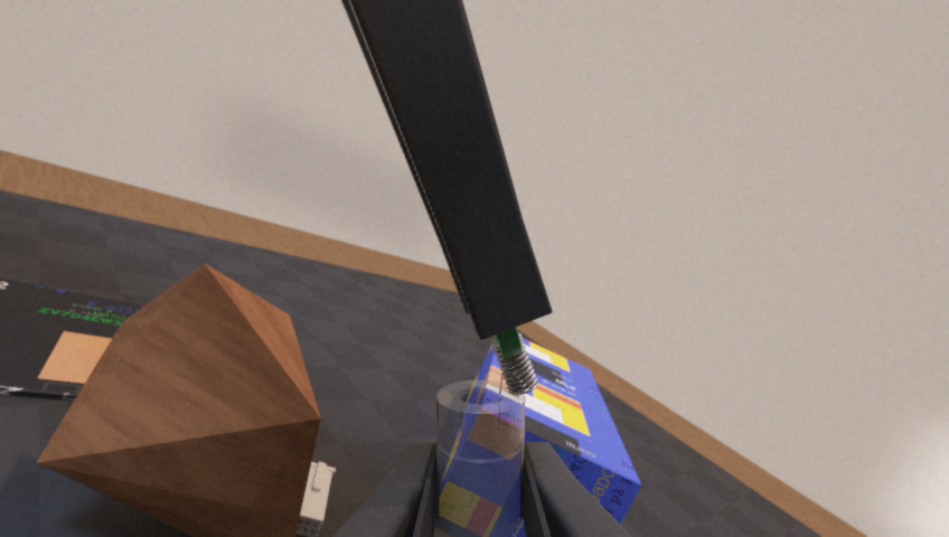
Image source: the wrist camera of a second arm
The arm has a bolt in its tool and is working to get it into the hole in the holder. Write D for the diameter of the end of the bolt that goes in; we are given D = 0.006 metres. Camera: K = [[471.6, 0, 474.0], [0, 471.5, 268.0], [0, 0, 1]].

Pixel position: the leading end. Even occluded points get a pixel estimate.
[523, 388]
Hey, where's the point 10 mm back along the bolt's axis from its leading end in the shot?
[506, 339]
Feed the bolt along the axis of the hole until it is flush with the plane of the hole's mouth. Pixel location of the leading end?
[523, 394]
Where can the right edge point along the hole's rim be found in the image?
[499, 396]
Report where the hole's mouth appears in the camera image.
[480, 395]
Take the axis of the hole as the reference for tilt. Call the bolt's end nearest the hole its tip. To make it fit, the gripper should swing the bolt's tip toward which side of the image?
Left
